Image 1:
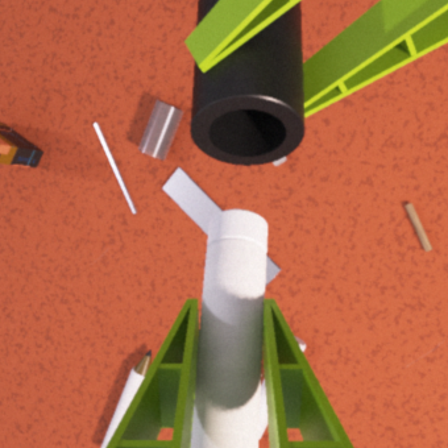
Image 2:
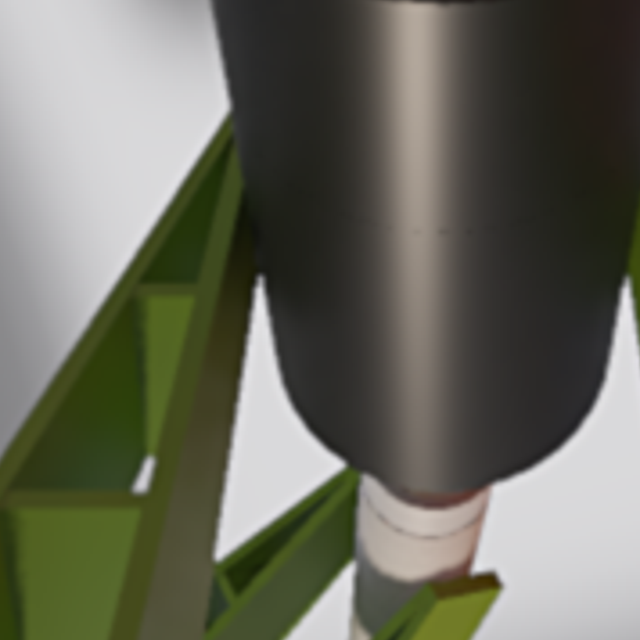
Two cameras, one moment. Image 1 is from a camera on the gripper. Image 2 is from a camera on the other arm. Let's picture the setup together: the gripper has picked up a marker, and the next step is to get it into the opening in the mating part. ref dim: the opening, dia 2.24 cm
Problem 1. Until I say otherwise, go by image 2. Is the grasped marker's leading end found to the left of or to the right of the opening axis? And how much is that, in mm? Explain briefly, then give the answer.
Leading end at (433, 440), opening at (443, 333)
Gap along the axis ≈ 28.8 mm
Pushed straight in, it lands at (432, 317)
Its miss has a component of 10.8 px to the left
Scale that way ≈ 10.23 px/mm
Offset = 10.8 / 10.23 = 1.1 mm
Final answer: 1.1 mm left
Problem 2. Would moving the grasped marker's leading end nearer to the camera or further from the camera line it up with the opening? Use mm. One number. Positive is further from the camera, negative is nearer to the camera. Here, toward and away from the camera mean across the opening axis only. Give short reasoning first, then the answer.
Image 2: leading end at (433, 440), opening at (443, 333)
Image 1: leading end at (238, 222), opening at (247, 134)
Let g be the gap along the axis, d the offset away from image 2's camera, and s the offset to the right in image 2
s ≈ -1.1 mm
In image 2 it looks 12.0 mm out along the axis: 0.47 g - 0.88 d - 0.01 s = 12.0
In image 1 it looks 23.1 mm out along the axis: 0.8 g + 0.28 d + 0.53 s = 23.1
Solving: g = 29.0 mm, d = 1.8 mm
Final answer: -1.8
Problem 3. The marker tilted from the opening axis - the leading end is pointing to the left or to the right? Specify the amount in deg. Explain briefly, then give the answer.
Leading end at (433, 440)
50 mm back along its center line: (408, 590)
If it were straight, that would be at (435, 593)
The difference has a component of 26.7 px to the left
At about 7.29 px/mm, that's 26.7 / 7.29 = 3.7 mm
Its back end leans asin(3.7 / 50) = 4° that way, so its leading end points to the right
Final answer: 4 degrees right
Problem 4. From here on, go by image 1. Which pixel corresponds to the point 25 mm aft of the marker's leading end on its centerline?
(232, 308)
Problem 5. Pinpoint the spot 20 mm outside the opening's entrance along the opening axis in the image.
(246, 194)
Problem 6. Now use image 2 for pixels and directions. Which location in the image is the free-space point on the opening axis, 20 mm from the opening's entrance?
(443, 421)
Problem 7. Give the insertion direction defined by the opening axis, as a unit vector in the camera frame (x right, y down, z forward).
[0.00, -0.59, -0.81]
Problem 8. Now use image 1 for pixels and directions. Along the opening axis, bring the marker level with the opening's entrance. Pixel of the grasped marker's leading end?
(240, 134)
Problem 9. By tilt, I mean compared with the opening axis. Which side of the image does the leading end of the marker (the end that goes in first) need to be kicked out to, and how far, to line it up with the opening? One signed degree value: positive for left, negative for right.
2°
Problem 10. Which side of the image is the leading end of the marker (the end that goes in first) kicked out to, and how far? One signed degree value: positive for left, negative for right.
-2°
